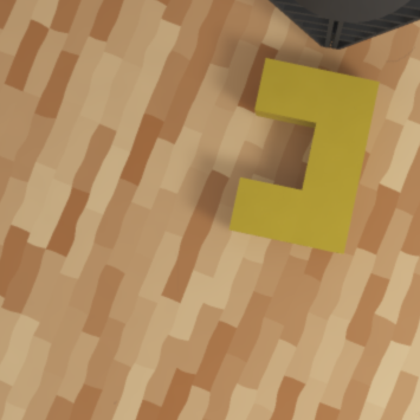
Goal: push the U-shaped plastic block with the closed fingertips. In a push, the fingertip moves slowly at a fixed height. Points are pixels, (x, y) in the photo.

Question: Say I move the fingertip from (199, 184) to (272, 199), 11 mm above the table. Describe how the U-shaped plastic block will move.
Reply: It slides, and turns counterclockwise by about 15° (seen from above).

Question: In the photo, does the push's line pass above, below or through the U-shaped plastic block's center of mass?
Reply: Below it

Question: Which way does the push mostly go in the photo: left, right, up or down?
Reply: right
